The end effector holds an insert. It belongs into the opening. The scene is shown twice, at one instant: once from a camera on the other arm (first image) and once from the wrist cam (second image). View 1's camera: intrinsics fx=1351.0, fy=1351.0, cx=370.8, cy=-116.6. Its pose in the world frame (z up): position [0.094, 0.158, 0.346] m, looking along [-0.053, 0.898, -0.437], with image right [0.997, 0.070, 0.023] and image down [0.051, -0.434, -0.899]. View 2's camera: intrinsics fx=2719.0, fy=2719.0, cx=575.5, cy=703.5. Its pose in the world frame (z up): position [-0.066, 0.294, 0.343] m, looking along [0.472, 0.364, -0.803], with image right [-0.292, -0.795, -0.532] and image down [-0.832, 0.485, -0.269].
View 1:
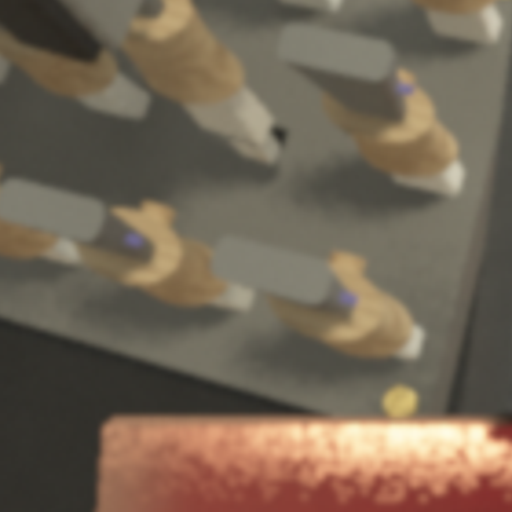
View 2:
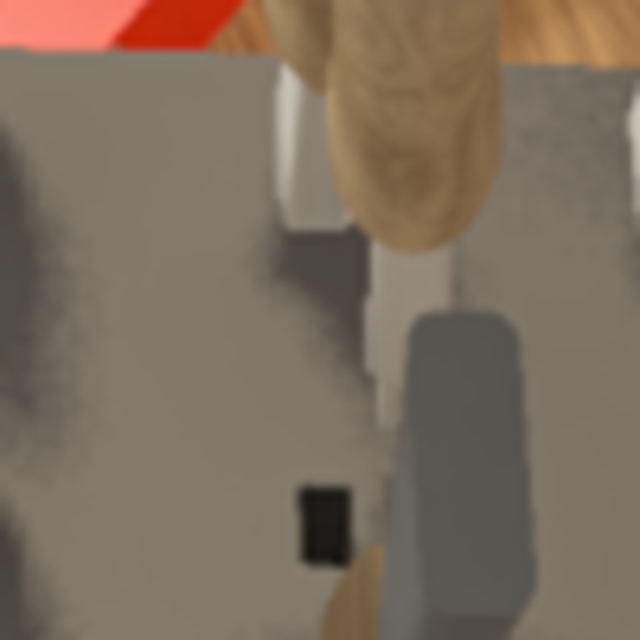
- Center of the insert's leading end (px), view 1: [261, 149]
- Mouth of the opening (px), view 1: [268, 136]
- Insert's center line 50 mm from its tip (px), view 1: [174, 49]
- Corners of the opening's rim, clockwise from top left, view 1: [254, 121], [288, 129], [281, 150], [248, 142]
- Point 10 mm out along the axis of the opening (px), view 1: [254, 124]
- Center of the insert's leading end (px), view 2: [407, 391]
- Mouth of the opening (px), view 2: [326, 525]
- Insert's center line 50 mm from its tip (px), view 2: [416, 45]
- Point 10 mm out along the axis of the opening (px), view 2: [335, 472]
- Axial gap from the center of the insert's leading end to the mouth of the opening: 15 mm
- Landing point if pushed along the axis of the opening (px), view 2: [389, 475]
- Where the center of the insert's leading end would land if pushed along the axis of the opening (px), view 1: [281, 166]
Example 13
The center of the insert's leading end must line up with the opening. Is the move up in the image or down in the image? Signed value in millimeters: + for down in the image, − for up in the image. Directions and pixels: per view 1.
-7
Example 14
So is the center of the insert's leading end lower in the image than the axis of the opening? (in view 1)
Yes
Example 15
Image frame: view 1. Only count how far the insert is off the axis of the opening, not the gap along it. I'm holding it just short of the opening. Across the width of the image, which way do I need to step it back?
To the left.
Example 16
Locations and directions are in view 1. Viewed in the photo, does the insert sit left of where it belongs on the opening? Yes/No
No
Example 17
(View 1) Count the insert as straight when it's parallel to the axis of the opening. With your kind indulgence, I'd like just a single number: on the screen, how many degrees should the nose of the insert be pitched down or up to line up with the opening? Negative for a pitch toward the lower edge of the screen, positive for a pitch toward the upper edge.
+5.8°
